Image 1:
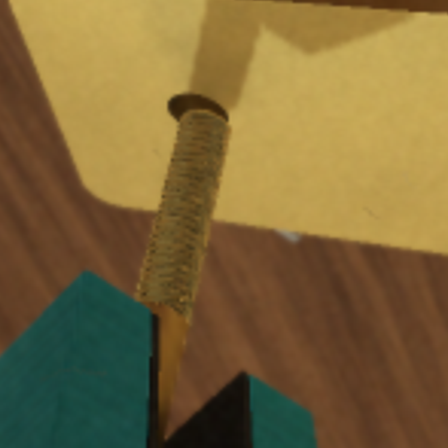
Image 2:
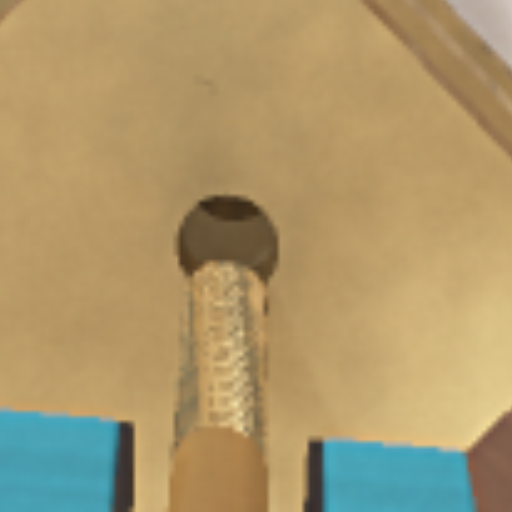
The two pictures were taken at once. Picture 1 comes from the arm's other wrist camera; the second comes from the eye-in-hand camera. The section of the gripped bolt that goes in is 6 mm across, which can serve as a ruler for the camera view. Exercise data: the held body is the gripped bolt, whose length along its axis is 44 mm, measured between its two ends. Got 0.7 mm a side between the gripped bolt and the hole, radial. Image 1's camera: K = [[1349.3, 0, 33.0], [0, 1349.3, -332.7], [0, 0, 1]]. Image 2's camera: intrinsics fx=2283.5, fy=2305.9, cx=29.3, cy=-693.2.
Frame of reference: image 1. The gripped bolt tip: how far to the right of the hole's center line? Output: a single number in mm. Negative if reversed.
1.2
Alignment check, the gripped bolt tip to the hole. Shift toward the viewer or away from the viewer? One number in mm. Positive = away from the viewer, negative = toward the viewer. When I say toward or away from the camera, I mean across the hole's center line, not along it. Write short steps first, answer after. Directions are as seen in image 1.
Image 1: tip at x=206, y=124, hole at x=197, y=113
Image 2: tip at x=225, y=301, hole at x=227, y=247
Let g be the gap along the axis, d the offset away from image 1's camera, and s the offset to the right in image 1
s ≈ 1.2 mm
In image 1 it looks 0.9 mm out along the axis: 0.84 g + 0.54 d = 0.9
In image 2 it looks 3.5 mm out along the axis: 0.35 g - 0.82 d + 0.45 s = 3.5
Solving: g = 2.7 mm, d = -2.5 mm
So: 2.5
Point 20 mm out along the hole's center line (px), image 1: x=156, y=274
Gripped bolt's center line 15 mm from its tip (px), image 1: x=177, y=244
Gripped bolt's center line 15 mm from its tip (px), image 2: x=222, y=406
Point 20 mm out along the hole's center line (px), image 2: x=220, y=368
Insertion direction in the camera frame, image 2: [0.11, 0.03, 0.99]
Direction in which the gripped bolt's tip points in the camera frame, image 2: [0.10, -0.01, 0.99]
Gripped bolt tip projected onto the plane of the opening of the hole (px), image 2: x=226, y=286
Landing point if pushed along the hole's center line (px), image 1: x=211, y=104
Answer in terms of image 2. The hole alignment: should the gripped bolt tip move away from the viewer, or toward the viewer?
Toward
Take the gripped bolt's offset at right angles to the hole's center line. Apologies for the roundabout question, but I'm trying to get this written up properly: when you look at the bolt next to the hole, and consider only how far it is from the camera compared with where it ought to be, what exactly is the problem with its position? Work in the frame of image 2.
It's too far from the camera
